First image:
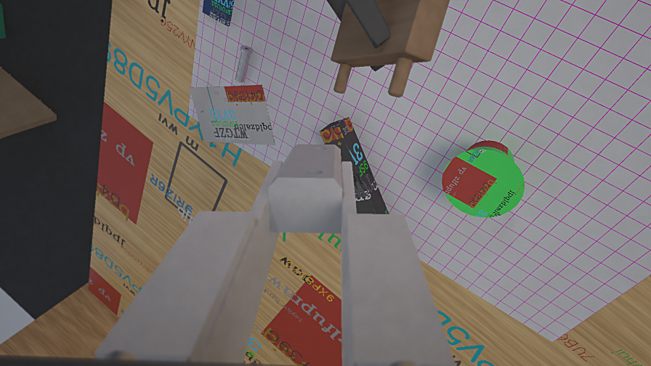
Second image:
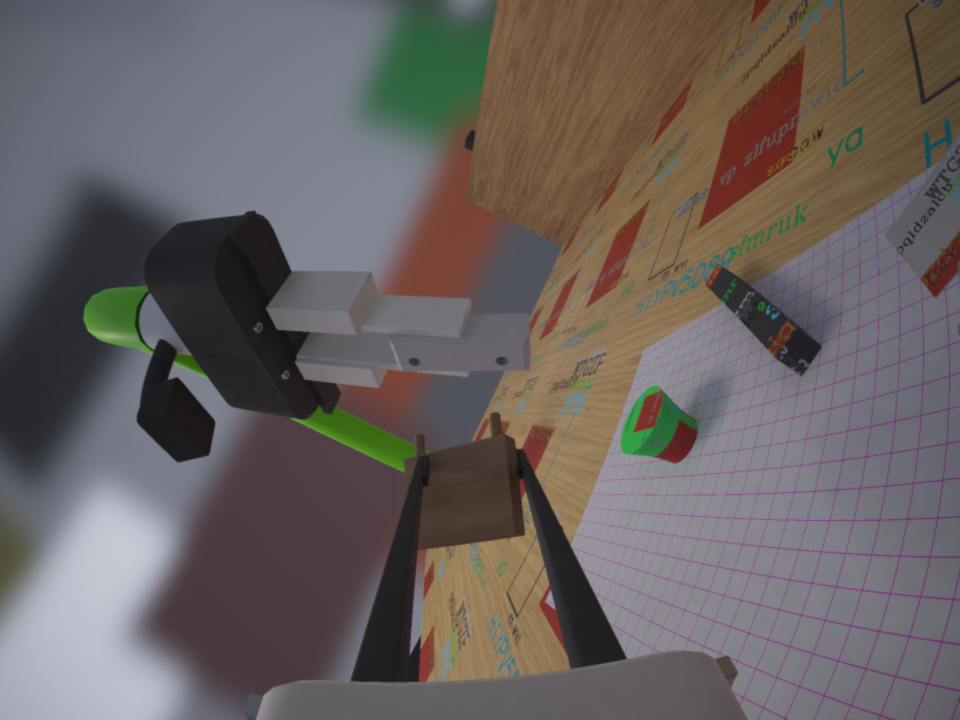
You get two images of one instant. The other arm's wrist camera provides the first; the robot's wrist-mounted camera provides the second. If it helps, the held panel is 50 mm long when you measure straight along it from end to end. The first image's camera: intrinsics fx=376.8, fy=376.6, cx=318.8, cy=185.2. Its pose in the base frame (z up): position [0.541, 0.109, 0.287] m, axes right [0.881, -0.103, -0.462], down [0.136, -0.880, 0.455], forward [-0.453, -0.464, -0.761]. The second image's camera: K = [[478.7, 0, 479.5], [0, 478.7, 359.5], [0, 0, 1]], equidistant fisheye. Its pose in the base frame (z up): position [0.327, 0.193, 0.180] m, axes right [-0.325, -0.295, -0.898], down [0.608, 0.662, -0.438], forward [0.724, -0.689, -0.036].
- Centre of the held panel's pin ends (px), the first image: (362, 94)
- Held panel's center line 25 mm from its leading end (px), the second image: (459, 482)
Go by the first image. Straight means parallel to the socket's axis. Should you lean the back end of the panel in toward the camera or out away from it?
toward
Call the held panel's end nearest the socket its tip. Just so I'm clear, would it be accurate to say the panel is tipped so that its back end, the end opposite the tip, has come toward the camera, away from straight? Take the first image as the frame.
No
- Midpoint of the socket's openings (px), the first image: (316, 158)
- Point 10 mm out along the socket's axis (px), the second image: (454, 379)
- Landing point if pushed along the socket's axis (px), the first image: (360, 159)
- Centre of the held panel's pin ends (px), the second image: (455, 424)
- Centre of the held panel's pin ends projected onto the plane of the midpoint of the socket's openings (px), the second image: (461, 384)
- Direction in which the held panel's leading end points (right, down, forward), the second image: [-0.08, -0.88, 0.46]
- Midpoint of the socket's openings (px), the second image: (457, 361)
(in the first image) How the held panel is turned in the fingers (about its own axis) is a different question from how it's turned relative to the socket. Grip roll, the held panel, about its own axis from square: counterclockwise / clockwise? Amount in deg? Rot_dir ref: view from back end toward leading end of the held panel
31° counterclockwise
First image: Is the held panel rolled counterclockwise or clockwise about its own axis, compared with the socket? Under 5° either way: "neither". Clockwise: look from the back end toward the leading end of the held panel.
Counterclockwise
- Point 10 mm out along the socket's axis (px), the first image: (317, 130)
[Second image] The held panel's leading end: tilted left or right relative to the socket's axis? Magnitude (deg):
11° left
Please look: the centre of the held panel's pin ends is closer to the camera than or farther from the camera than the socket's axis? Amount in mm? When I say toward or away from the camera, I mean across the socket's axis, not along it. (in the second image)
15.0 mm farther
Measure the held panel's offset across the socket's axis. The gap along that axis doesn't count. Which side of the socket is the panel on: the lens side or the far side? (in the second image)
the far side
